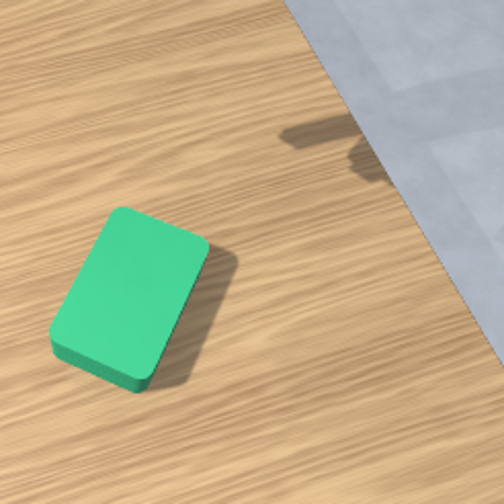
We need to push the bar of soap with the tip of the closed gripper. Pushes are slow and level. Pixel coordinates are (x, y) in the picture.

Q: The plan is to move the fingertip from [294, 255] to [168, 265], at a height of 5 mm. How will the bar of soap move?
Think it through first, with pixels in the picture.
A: In the picture, it goes mostly left.
The center of mass is at [129, 298]. Projected to the push's height, it's at [129, 303].
The push's line passes above the center of mass.
Pushing left, above the center of mass, turns it counterclockwise.
Answer: It slides, and turns counterclockwise by about 15° (seen from above).
